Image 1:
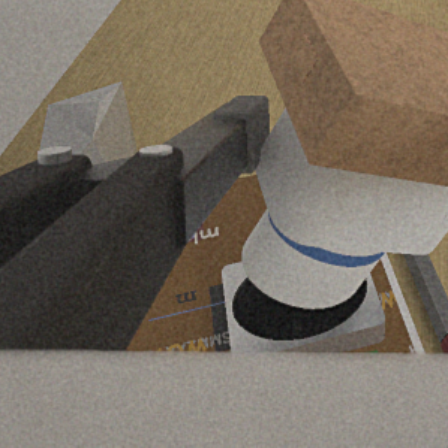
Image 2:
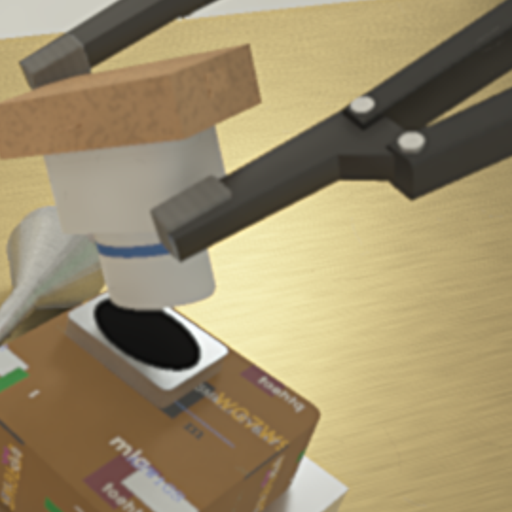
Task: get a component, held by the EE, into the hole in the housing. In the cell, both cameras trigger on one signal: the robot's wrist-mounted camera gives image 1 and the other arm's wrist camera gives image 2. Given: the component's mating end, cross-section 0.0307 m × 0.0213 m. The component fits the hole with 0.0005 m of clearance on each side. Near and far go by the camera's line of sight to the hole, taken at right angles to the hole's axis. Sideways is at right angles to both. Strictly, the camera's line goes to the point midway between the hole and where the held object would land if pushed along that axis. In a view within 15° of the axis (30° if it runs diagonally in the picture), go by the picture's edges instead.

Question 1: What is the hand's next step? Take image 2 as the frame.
Swing the component's rear end 25 degrees to the right and 18 degrees nearer to the camera, pivoting on its bottom. Turn it 6 degrees clockwise, as seen from its rear end. Move the component 1.6 mm to the left and 2.2 mm nearer to the camera. Then push it straight in.

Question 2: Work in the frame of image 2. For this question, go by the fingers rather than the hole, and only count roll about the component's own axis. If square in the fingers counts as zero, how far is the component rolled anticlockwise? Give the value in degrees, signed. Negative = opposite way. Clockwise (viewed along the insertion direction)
27
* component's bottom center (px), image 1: [300, 269]
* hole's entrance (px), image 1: [300, 293]
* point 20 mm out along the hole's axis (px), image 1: [296, 236]
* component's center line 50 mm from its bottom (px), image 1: [415, 103]
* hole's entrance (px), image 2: [146, 332]
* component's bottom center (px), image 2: [162, 294]
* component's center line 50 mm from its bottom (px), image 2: [119, 113]
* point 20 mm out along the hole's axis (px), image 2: [160, 275]
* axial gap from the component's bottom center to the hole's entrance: 12.1 mm
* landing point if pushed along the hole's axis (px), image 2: [153, 328]
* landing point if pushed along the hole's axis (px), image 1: [302, 303]
